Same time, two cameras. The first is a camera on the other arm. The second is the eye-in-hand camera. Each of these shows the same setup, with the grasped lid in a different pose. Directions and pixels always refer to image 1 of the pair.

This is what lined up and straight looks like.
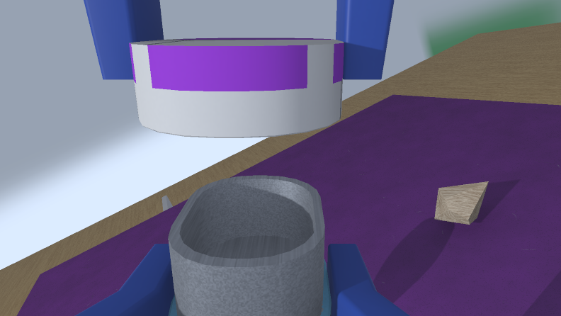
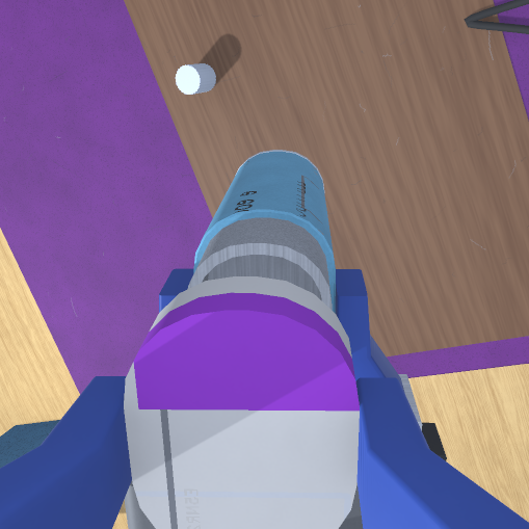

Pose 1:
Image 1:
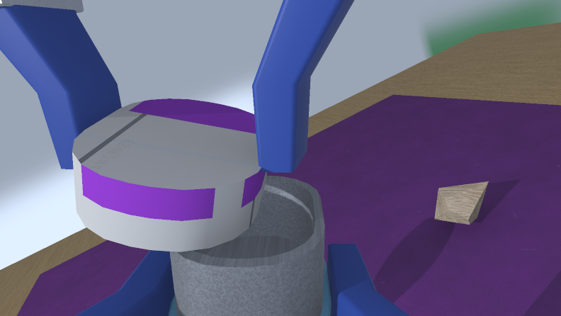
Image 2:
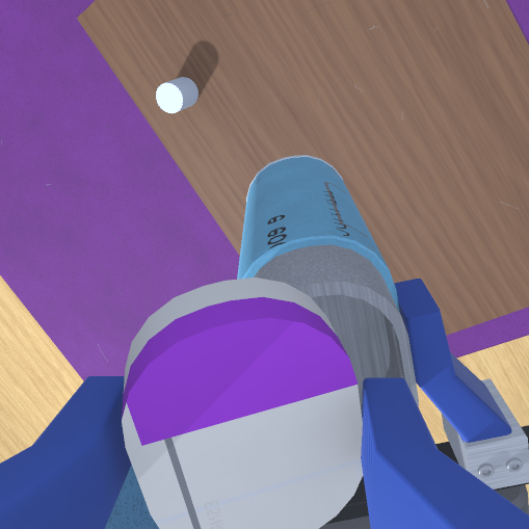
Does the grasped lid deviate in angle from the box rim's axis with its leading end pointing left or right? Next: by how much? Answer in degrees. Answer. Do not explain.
8 degrees left
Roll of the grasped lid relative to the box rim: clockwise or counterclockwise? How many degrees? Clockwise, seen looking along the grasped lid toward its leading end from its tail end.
3 degrees clockwise
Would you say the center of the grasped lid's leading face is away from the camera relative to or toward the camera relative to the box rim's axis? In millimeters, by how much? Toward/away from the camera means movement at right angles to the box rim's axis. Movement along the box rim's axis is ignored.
10 mm away
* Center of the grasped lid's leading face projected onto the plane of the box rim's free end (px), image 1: [185, 201]
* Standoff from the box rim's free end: 5 mm

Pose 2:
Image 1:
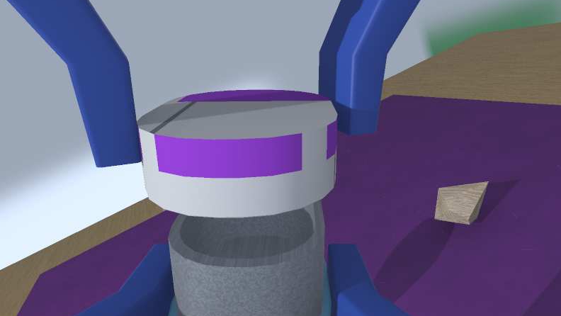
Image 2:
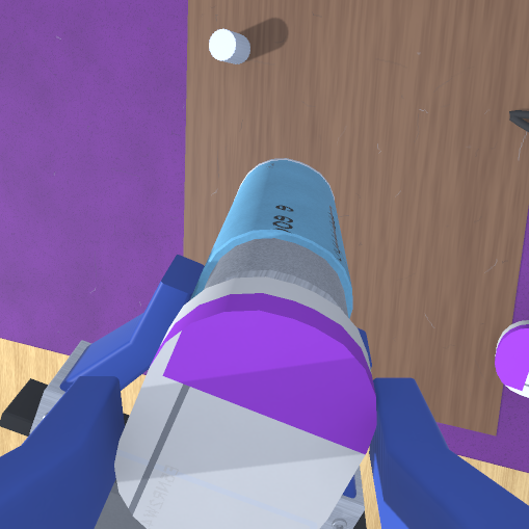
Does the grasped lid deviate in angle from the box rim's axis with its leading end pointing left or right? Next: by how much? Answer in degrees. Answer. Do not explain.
0 degrees
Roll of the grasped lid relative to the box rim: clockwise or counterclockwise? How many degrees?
0 degrees
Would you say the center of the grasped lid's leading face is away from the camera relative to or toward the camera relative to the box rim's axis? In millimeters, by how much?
1 mm away
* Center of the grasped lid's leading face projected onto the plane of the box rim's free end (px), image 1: [249, 209]
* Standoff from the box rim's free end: 13 mm

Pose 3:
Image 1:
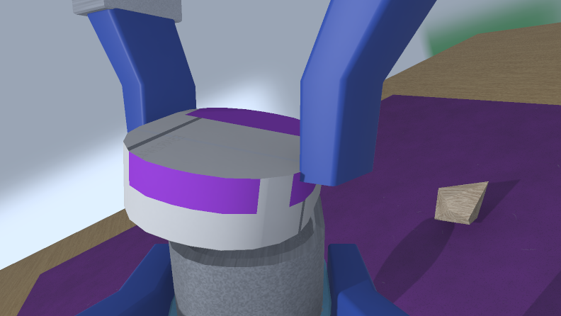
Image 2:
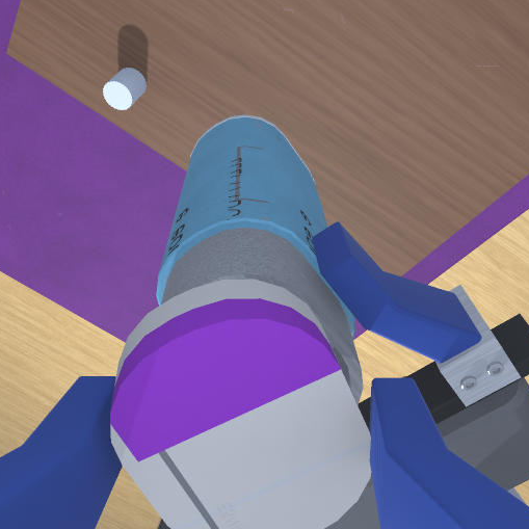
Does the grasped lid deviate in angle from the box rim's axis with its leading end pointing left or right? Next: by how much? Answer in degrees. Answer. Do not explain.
7 degrees left
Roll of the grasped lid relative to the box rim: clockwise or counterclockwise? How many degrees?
13 degrees clockwise
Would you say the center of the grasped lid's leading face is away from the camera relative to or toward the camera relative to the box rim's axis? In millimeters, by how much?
1 mm away
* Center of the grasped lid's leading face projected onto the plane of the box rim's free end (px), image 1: [234, 209]
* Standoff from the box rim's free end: 6 mm
